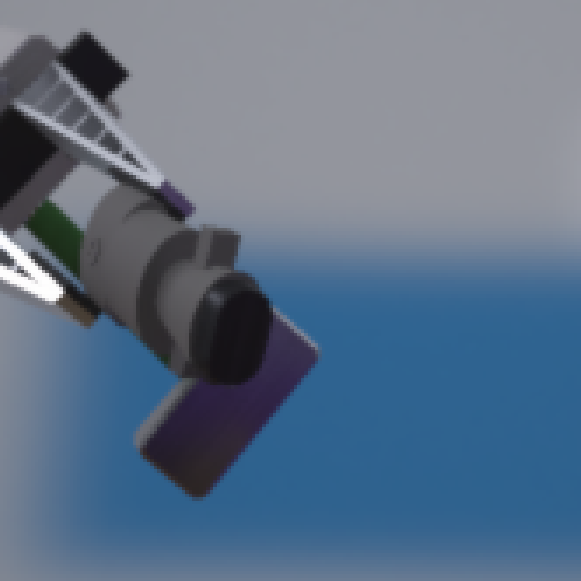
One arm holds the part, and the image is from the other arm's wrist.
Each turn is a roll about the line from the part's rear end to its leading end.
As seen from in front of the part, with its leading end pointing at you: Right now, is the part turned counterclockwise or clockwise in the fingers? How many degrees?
32 deg counterclockwise

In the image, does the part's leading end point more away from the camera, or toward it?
Toward

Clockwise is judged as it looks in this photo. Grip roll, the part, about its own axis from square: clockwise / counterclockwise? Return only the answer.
Counterclockwise
